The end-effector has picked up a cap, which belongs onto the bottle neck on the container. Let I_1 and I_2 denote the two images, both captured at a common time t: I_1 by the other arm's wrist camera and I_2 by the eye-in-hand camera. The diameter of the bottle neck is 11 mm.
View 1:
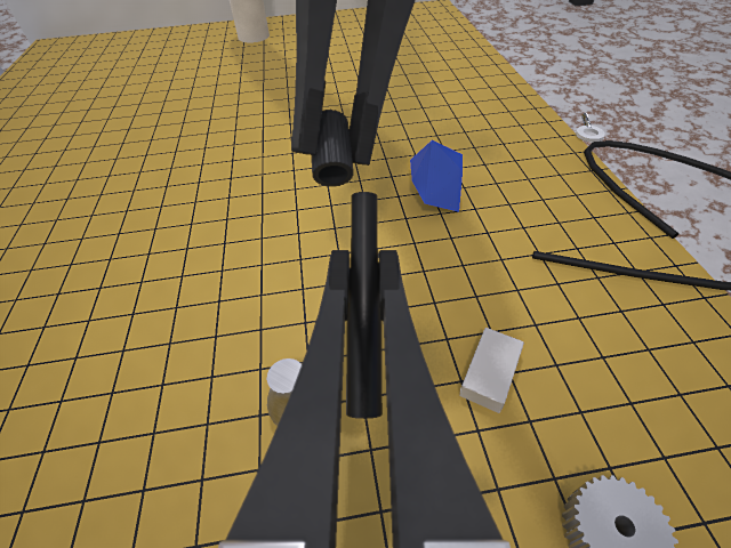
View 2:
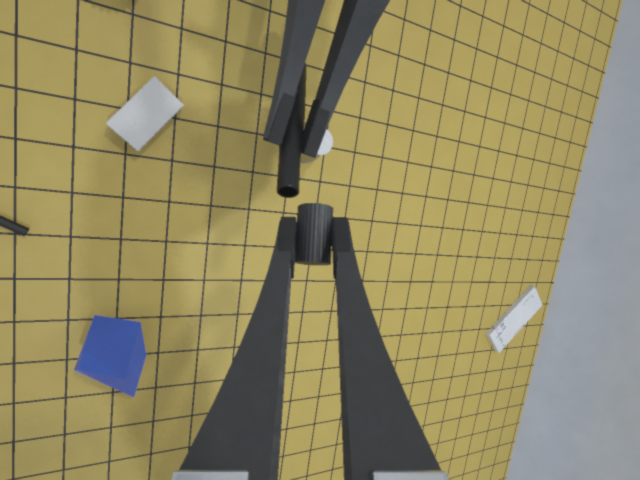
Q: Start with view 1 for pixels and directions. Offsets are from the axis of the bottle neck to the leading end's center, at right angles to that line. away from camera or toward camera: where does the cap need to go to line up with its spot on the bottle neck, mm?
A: away from camera, 3.9 mm
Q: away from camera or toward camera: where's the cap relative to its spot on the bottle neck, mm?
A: toward camera, 3.9 mm
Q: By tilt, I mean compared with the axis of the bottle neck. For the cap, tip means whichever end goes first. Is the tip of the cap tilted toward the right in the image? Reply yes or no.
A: yes
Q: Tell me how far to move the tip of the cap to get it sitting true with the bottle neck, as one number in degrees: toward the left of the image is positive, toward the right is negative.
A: 5°
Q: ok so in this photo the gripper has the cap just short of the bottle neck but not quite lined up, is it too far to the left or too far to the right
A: too far to the left
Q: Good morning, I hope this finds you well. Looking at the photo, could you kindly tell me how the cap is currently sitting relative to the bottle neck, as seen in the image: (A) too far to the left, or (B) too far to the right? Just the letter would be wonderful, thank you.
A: A
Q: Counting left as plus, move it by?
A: -13.0 mm
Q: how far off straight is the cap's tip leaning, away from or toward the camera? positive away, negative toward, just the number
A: -17°
